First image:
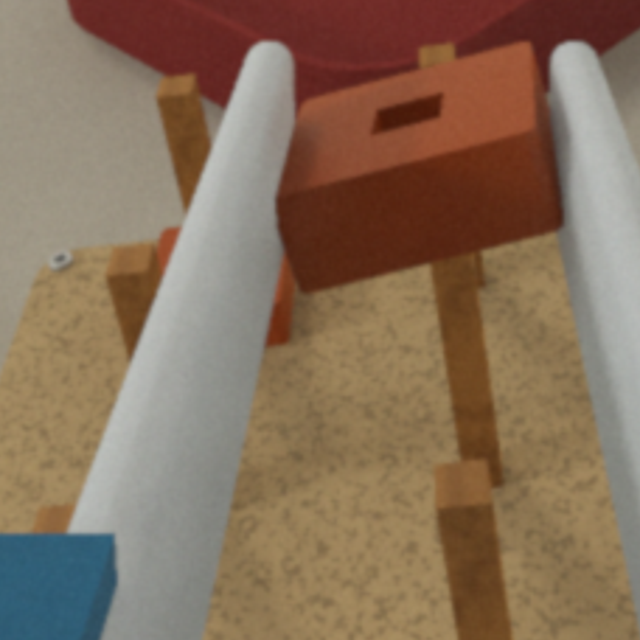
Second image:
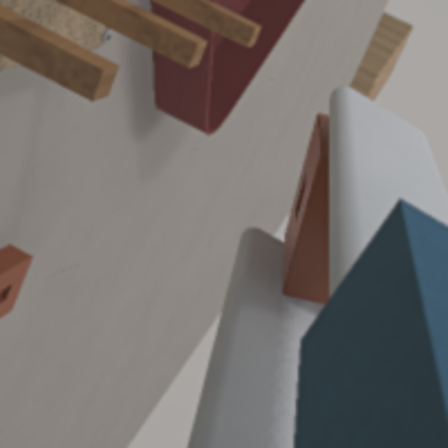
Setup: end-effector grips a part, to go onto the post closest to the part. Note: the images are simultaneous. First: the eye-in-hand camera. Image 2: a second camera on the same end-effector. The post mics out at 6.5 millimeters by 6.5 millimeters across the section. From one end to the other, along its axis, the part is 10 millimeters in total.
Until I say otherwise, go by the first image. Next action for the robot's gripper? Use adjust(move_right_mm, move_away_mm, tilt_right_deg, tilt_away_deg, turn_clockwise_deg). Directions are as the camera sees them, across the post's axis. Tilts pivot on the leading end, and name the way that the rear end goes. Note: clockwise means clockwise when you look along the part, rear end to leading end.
adjust(-1.9, 1.6, 9, -14, -2)
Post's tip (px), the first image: (461, 483)
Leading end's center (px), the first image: (436, 205)
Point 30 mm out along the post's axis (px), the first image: (430, 286)
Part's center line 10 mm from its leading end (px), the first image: (409, 117)
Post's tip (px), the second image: (106, 83)
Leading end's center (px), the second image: (300, 198)
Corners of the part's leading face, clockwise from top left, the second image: (317, 110), (321, 149), (281, 297), (283, 236)
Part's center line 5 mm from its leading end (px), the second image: (327, 204)
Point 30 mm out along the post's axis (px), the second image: (249, 156)
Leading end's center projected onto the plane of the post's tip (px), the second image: (98, 94)
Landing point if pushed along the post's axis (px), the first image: (479, 491)
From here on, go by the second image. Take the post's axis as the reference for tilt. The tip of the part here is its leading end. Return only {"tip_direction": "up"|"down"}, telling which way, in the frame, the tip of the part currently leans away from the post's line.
{"tip_direction": "down"}
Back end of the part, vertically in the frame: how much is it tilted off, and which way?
13.7°, up
